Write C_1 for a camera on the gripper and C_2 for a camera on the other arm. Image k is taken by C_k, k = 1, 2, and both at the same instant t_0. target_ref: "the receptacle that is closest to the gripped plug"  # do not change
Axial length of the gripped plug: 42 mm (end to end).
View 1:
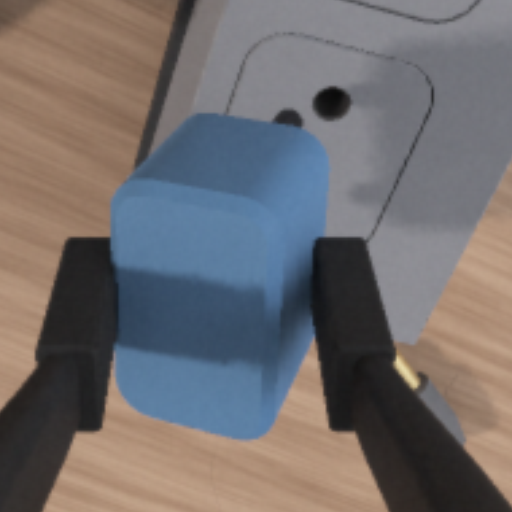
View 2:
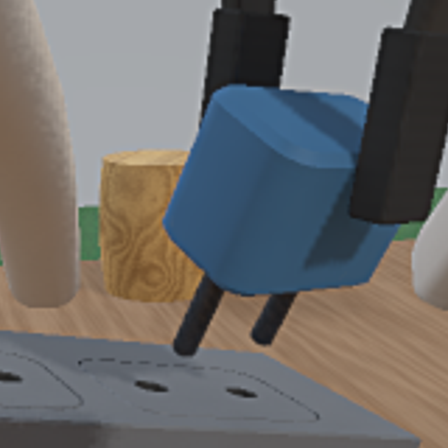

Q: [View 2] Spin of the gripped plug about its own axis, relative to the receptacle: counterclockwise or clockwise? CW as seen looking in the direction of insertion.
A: Counterclockwise

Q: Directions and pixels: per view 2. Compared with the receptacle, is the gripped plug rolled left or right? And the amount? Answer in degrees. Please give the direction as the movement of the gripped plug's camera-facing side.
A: Right, 16°

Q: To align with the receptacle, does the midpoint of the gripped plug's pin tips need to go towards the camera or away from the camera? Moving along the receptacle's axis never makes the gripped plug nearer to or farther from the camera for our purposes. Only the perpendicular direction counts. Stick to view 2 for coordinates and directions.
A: Away

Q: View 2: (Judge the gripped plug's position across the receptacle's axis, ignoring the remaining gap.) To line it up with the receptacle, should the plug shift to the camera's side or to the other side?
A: the other side

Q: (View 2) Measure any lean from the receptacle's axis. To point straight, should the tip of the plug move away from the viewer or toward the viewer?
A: toward

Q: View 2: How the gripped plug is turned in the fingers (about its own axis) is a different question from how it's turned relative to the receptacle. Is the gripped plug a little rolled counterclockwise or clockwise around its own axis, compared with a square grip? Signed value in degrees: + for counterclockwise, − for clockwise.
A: -1

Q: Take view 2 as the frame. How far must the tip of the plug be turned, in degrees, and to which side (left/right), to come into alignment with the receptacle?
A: 11 degrees, right

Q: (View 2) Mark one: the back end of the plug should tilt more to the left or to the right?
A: left
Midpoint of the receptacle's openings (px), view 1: x=312, y=152
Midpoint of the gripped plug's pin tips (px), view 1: x=287, y=176
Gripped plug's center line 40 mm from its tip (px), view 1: x=195, y=312
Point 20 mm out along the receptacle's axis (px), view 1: x=324, y=222
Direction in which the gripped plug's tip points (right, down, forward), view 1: [0.34, -0.41, 0.85]
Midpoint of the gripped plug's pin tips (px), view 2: x=222, y=345
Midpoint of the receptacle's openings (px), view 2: x=197, y=389
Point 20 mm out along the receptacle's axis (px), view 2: x=222, y=281
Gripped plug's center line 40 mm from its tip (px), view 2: x=325, y=134
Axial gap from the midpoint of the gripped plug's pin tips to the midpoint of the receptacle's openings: 9.7 mm
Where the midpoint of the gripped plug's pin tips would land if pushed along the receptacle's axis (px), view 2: x=210, y=398
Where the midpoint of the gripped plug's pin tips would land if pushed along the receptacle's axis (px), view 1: x=282, y=144

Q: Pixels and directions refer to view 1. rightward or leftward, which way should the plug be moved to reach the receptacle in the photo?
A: rightward
